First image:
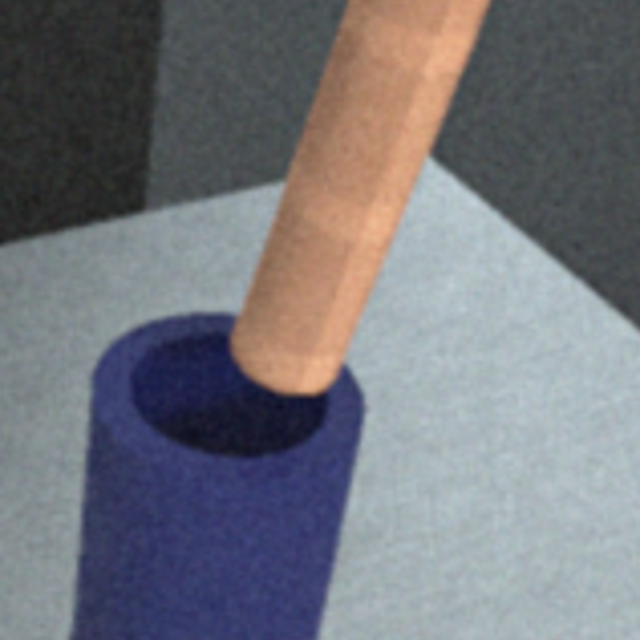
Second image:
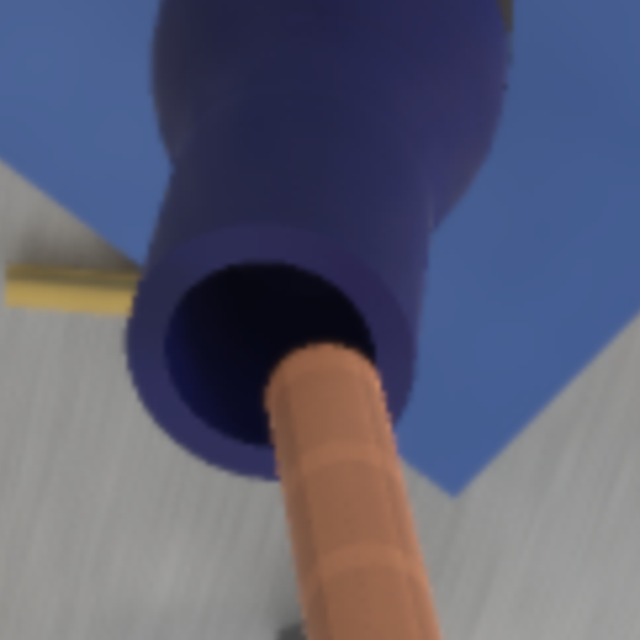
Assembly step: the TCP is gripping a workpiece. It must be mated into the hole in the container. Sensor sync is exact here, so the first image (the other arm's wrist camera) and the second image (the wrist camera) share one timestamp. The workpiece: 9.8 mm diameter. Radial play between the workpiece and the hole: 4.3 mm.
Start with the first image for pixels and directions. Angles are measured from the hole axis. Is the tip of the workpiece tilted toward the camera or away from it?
away
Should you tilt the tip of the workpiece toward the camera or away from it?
toward
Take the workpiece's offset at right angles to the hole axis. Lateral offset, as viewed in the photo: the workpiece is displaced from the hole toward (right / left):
Right
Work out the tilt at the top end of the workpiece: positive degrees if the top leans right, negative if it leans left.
+9°
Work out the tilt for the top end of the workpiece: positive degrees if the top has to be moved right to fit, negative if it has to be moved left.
-9°
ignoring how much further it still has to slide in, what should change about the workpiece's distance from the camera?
make it farther
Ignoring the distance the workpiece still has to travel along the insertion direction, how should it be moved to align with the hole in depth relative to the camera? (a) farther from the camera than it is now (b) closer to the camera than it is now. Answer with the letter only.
a
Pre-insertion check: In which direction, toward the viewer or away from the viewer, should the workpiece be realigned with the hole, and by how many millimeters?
Away from the viewer, 3 mm
